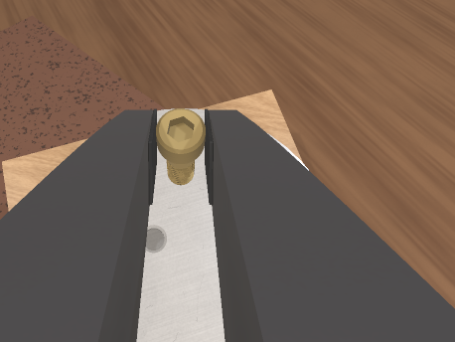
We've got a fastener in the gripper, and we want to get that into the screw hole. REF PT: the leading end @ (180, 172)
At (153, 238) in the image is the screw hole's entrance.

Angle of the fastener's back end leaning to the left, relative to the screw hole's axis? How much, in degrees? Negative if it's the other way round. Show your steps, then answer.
Leading end at (180, 172)
20 mm back along its center line: (180, 142)
If it were straight, that would be at (184, 149)
The difference has a component of 4.1 px to the left
At about 3.87 px/mm, that's 4.1 / 3.87 = 1.1 mm
Its back end leans asin(1.1 / 20) = 3° that way, so its leading end points to the right
So: 3

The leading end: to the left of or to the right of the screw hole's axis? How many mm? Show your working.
Leading end at (180, 172), screw hole at (153, 238)
Gap along the axis ≈ 86.3 mm
Pushed straight in, it lands at (169, 232)
Its miss has a component of 16.0 px to the right
Scale that way ≈ 2.36 px/mm
Offset = 16.0 / 2.36 = 6.8 mm
So: Right, 6.8 mm

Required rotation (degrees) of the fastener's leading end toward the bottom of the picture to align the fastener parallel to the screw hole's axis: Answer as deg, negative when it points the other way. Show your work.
Leading end at (180, 172)
20 mm back along its center line: (180, 142)
If it were straight, that would be at (184, 149)
The difference has a component of 6.7 px toward the top of the picture
At about 3.75 px/mm, that's 6.7 / 3.75 = 1.8 mm
Its back end leans asin(1.8 / 20) = 5° that way, so its leading end points toward the bottom of the picture
So: -5

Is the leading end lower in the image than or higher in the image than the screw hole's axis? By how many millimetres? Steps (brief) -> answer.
Leading end at (180, 172), screw hole at (153, 238)
Gap along the axis ≈ 86.3 mm
Pushed straight in, it lands at (169, 232)
Its miss has a component of 6.5 px toward the top of the picture
Scale that way ≈ 2.49 px/mm
Offset = 6.5 / 2.49 = 2.6 mm
So: Higher, 2.6 mm

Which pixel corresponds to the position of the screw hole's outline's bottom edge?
(153, 250)

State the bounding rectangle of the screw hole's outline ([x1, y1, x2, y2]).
[143, 227, 164, 250]

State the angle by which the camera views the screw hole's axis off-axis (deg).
10°

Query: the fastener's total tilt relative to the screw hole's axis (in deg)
6°
